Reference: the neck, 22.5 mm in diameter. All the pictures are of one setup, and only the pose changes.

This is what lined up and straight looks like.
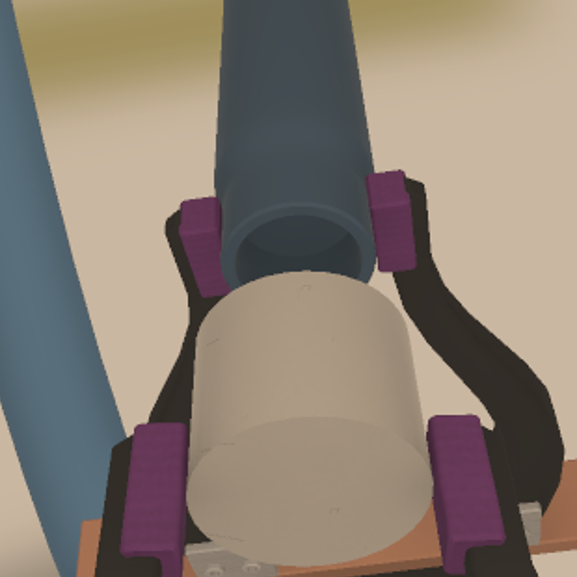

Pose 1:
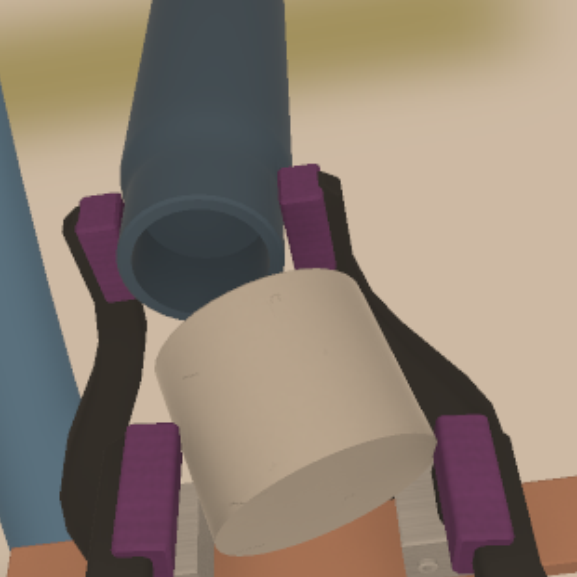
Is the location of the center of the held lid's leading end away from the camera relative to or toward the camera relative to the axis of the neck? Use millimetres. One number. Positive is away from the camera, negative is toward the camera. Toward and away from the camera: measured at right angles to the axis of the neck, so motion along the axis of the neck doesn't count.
3

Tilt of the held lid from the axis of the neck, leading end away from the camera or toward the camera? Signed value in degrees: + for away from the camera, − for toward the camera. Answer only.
-17

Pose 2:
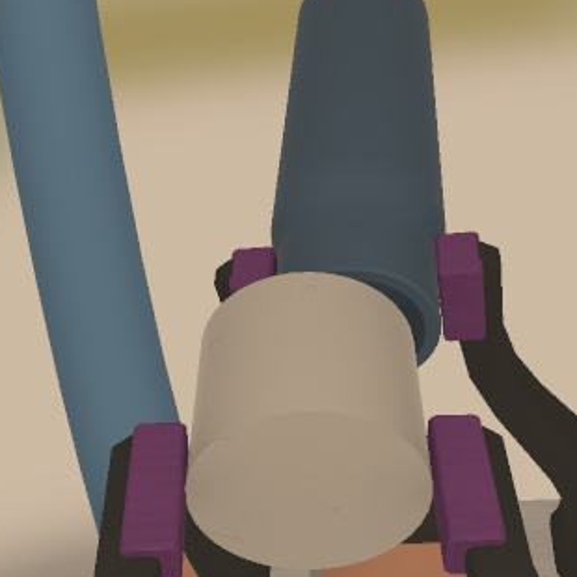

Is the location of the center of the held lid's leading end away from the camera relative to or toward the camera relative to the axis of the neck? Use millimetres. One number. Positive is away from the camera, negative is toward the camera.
2

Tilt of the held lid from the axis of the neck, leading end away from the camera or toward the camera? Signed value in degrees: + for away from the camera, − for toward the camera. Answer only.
2

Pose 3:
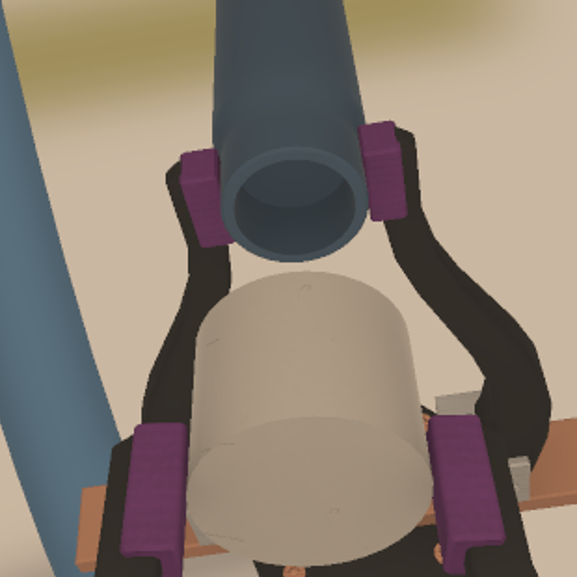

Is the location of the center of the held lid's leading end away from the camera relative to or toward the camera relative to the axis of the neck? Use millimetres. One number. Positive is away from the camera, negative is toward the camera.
2

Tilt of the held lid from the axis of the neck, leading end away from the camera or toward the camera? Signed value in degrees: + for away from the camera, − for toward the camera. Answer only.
-1

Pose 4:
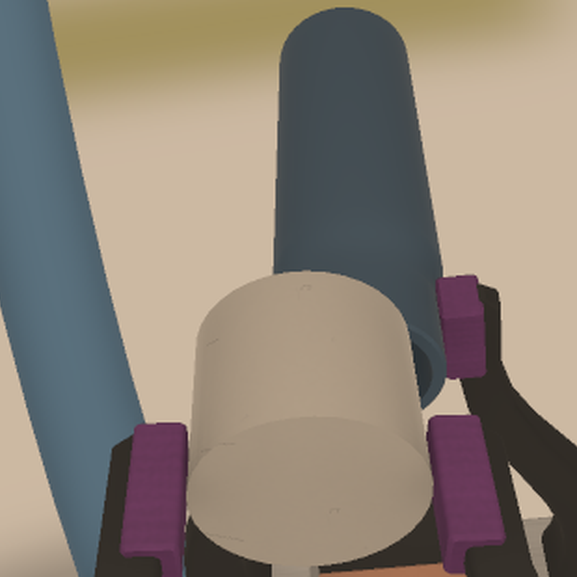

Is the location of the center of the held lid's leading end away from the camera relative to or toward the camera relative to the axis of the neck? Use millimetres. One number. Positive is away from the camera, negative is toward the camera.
-7

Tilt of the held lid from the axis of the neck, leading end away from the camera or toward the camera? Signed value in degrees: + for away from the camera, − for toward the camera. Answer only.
0

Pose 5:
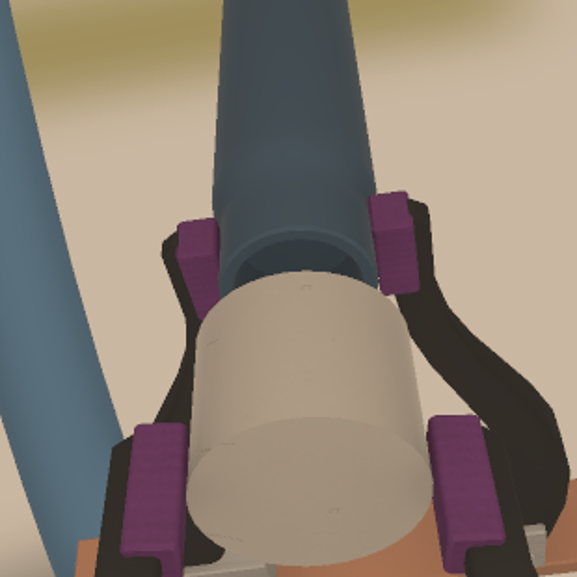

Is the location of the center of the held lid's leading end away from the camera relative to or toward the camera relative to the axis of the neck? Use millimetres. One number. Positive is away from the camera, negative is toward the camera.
0

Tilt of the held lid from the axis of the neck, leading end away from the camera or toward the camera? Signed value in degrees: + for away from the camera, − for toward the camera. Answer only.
0

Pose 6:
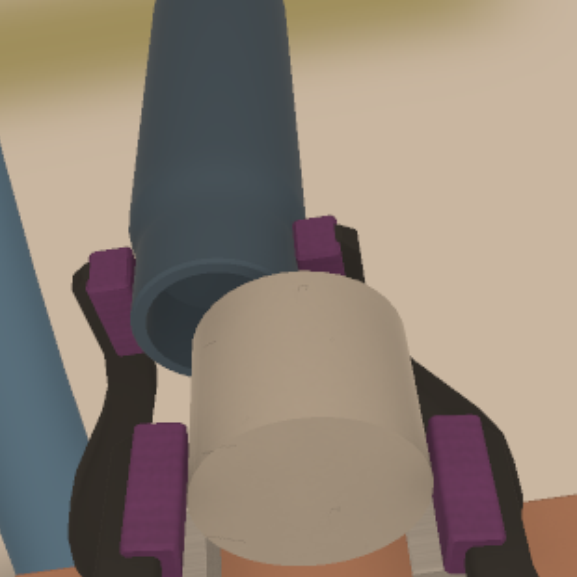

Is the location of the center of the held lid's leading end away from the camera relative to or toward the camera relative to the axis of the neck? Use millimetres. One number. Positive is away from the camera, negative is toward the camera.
3

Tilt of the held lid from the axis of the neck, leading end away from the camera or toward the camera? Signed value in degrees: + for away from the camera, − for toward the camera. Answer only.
0

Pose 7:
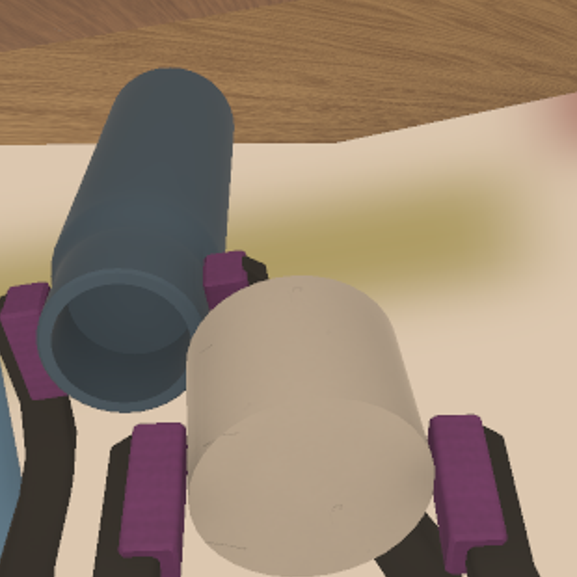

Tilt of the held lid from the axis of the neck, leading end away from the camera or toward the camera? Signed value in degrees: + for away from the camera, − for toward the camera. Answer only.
-6
